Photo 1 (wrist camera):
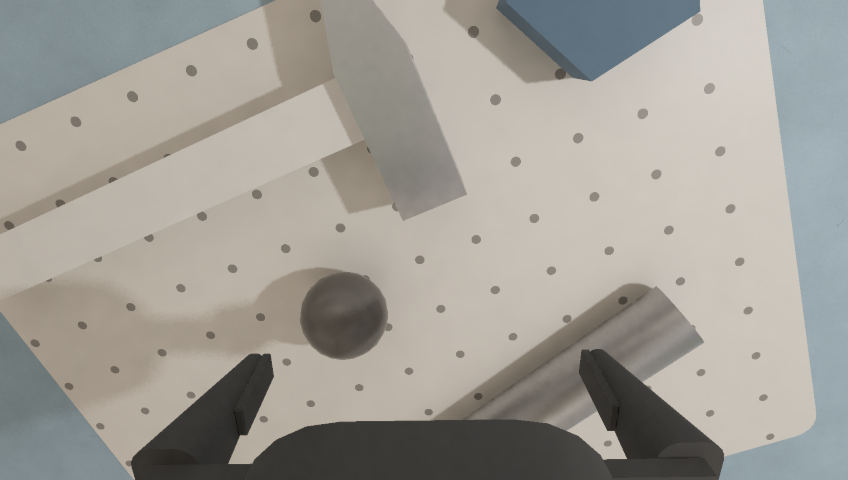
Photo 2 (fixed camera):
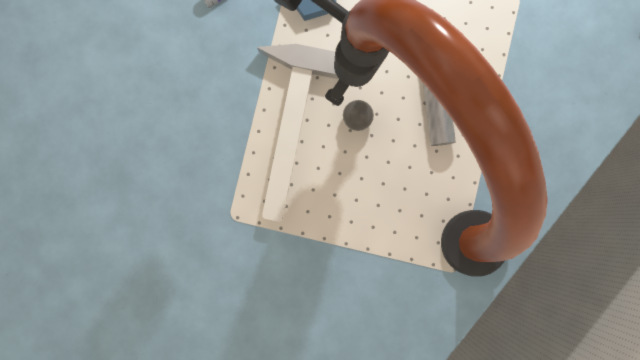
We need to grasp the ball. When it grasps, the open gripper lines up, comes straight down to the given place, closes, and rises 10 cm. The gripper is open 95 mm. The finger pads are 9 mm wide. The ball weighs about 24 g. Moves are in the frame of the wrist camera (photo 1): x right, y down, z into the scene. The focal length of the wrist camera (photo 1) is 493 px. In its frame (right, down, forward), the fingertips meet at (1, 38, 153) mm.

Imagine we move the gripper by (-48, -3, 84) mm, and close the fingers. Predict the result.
It's held firmly, and lifts cleanly.

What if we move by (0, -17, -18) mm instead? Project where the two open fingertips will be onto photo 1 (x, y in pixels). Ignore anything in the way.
(252, 320) and (600, 316)

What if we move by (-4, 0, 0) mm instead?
(259, 364) and (566, 360)
